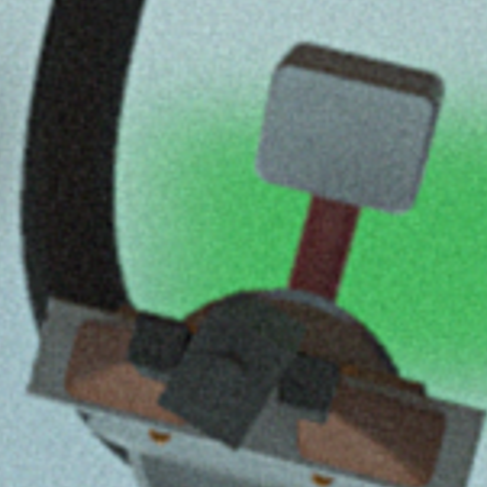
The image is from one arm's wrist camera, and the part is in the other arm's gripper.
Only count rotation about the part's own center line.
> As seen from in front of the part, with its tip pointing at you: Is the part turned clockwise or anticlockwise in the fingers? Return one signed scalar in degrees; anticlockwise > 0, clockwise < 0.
-17

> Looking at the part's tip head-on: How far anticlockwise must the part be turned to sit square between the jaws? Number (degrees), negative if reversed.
17

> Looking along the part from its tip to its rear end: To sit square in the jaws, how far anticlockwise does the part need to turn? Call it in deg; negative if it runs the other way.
17

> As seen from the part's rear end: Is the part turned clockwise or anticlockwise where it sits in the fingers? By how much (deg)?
Anticlockwise, 17 degrees
